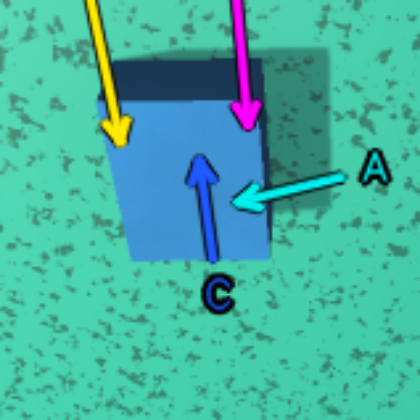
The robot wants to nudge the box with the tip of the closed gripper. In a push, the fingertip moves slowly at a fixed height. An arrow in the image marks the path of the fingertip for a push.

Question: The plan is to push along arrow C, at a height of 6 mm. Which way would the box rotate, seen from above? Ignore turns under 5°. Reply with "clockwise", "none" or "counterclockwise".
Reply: none
